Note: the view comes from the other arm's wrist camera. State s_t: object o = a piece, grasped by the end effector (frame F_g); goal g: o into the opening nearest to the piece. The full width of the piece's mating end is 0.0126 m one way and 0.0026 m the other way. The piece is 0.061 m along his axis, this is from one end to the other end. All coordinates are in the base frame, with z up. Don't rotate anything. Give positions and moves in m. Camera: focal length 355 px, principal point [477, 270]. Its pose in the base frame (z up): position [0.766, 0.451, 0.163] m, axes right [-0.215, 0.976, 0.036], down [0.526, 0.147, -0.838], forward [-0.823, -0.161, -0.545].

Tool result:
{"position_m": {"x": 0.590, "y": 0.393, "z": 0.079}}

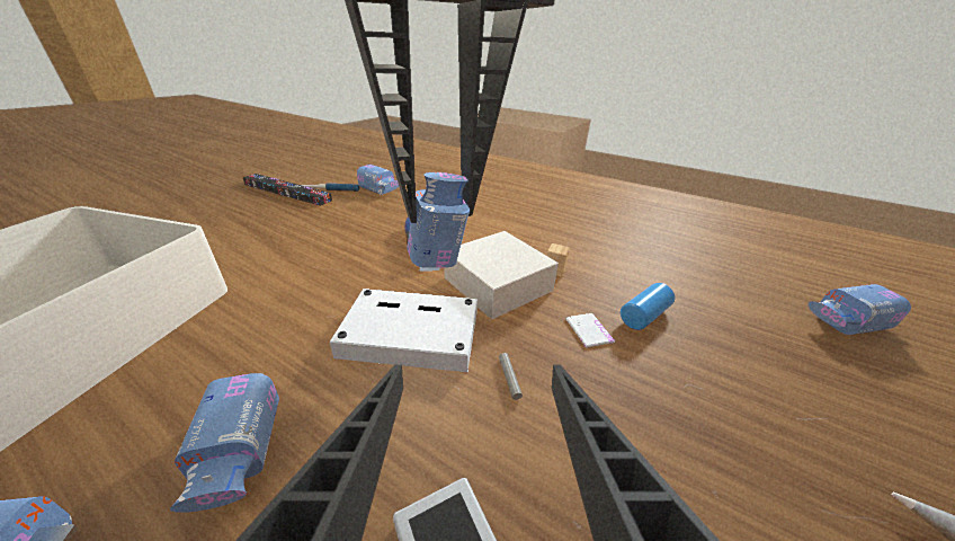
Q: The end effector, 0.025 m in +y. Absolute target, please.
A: {"x": 0.590, "y": 0.418, "z": 0.079}
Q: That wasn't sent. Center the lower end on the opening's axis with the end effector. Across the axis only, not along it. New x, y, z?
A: {"x": 0.594, "y": 0.393, "z": 0.079}
